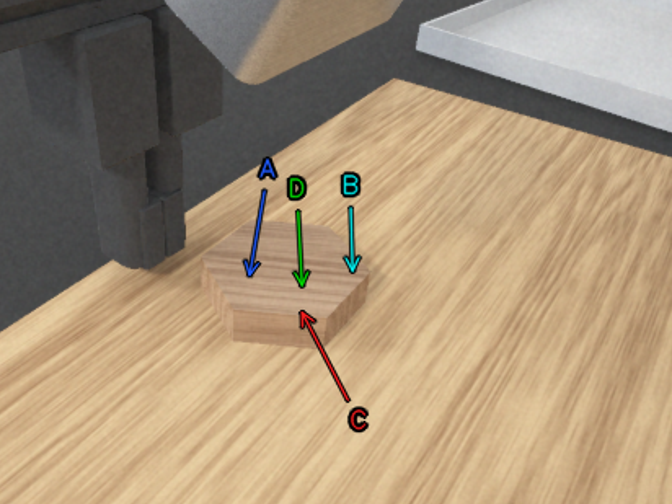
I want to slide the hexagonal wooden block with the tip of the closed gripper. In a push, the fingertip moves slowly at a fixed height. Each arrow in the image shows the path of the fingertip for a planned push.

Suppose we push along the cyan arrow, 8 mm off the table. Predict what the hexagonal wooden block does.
It slides, and turns clockwise by about 30° (seen from above).
